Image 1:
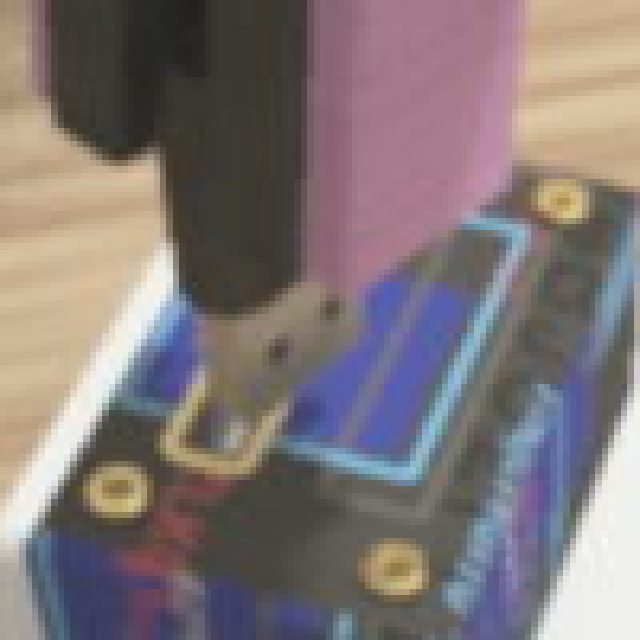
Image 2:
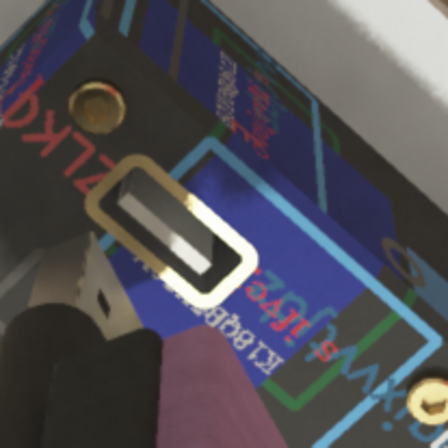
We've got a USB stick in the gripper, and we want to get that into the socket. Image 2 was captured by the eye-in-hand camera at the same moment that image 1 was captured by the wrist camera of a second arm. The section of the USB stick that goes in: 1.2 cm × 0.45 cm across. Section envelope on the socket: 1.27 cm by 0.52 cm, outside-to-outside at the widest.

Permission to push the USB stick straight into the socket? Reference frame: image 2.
Not yet. Turn the USB stick 22 deg counterclockwise, as seen from its rear end. Shift the USB stick 5 mm right and 3 mm toward the camera. Then slide it straight in.
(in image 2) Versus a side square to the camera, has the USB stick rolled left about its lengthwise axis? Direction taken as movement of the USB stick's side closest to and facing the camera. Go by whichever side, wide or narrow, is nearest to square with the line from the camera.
yes
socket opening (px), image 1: (239, 395)
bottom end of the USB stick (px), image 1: (287, 369)
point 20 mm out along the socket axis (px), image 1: (216, 199)
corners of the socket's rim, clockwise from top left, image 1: (240, 329), (303, 345), (239, 465), (174, 447)
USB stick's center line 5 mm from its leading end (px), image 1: (282, 320)
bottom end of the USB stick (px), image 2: (100, 301)
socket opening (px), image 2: (171, 231)
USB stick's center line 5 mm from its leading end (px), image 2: (93, 337)
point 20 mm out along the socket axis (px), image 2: (153, 374)
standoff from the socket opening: 7 mm
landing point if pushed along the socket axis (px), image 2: (109, 255)
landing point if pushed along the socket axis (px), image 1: (293, 434)
